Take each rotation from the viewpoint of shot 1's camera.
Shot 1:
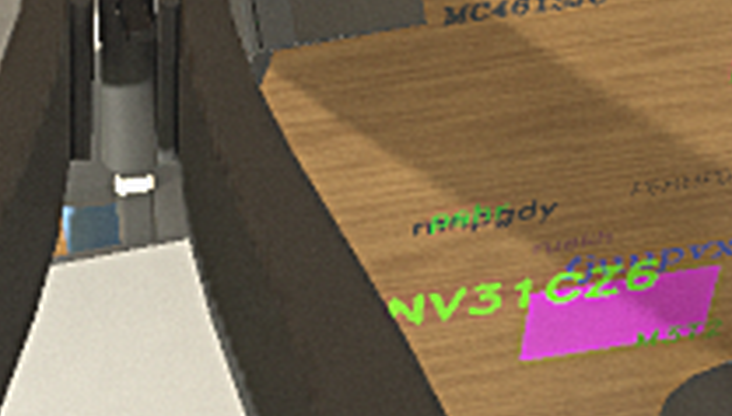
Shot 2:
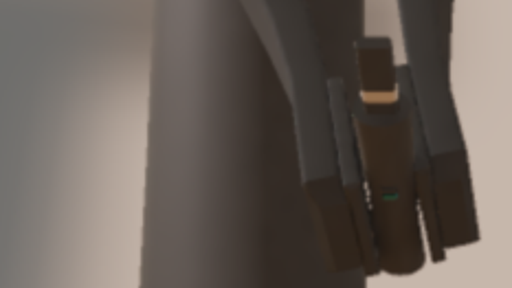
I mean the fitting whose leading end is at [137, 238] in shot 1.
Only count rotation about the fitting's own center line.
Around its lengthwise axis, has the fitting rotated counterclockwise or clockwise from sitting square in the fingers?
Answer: Counterclockwise

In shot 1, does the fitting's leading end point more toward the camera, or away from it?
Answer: Away
